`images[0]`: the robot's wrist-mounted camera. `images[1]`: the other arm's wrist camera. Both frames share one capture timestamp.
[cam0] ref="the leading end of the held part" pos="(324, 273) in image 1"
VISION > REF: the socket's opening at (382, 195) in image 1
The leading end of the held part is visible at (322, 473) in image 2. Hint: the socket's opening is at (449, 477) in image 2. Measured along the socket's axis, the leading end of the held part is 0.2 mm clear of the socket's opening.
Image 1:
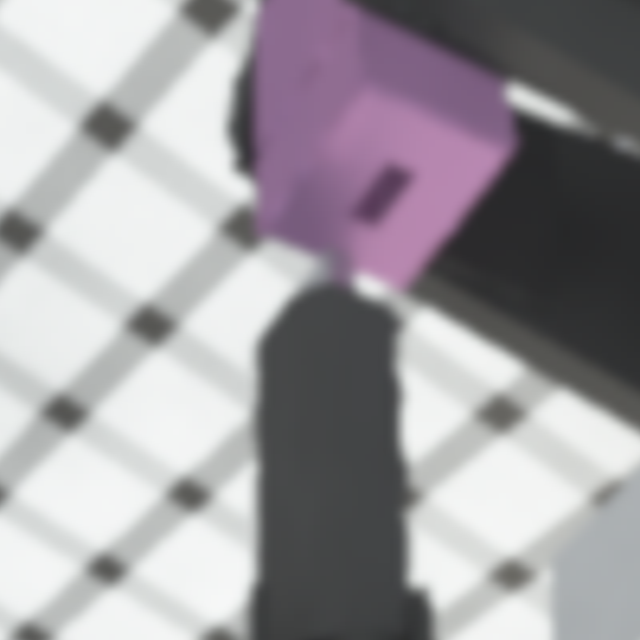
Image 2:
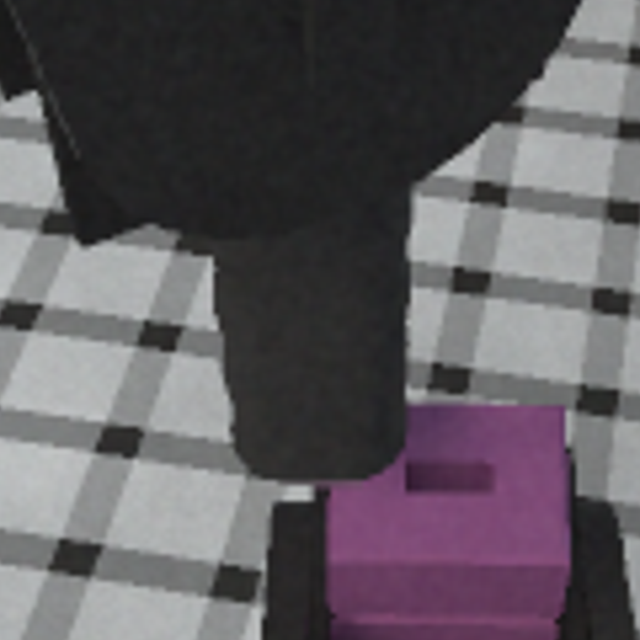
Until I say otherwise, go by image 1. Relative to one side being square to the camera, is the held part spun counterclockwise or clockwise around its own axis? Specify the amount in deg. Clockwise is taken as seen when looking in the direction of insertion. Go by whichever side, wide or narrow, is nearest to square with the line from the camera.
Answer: clockwise, 30°
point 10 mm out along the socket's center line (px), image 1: (387, 308)
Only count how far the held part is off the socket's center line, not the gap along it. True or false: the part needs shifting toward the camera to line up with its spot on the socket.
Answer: True
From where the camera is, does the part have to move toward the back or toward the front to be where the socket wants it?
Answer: front
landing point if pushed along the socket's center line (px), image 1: (324, 271)
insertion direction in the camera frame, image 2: [0.00, 0.49, 0.87]
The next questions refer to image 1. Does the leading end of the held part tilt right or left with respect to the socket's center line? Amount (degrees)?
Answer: 0°
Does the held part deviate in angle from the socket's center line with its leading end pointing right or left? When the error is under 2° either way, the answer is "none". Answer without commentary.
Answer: none
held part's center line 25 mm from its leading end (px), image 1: (332, 570)
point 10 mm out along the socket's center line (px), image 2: (455, 382)
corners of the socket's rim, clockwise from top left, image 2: (405, 461), (493, 462), (493, 494), (404, 493)
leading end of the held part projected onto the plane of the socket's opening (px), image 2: (322, 474)
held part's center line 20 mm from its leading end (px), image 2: (311, 262)
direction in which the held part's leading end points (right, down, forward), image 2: [0.00, 0.49, 0.87]
